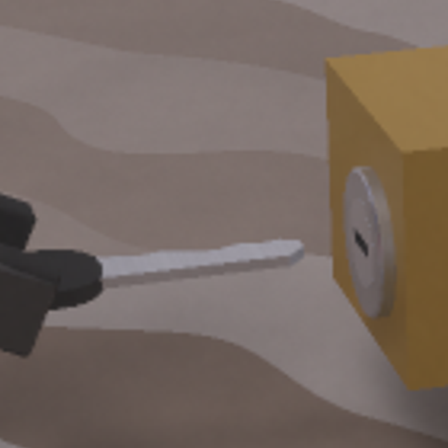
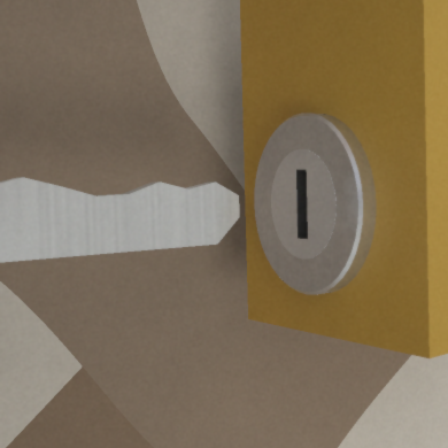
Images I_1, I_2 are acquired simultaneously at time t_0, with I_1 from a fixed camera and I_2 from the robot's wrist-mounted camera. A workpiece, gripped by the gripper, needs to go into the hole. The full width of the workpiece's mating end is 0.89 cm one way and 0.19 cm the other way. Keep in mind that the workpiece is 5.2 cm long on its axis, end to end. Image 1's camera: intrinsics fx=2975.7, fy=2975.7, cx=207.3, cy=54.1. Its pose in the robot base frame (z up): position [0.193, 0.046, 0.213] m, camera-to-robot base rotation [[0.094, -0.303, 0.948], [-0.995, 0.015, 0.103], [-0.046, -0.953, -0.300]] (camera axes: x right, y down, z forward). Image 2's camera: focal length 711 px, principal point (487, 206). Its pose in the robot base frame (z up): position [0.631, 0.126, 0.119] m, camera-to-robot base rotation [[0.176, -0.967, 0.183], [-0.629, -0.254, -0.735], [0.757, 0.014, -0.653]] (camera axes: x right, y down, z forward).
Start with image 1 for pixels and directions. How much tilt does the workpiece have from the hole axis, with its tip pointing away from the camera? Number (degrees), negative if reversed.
0
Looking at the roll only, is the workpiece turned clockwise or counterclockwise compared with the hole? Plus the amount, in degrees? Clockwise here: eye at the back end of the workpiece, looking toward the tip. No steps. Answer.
0°
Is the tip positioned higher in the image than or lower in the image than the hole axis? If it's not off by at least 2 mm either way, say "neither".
neither
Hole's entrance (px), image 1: (361, 243)
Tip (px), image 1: (301, 249)
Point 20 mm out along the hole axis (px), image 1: (241, 257)
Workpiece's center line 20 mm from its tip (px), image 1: (180, 263)
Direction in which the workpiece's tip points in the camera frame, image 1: [0.98, -0.10, 0.18]
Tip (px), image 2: (235, 206)
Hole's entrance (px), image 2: (302, 204)
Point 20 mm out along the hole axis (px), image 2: (152, 210)
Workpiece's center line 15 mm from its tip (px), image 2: (107, 211)
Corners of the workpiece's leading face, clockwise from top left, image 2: (230, 195), (238, 195), (239, 217), (231, 216)
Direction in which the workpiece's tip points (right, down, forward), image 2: [0.65, -0.04, 0.76]
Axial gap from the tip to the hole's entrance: 10 mm
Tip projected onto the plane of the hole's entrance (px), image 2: (302, 203)
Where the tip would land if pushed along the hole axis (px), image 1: (361, 242)
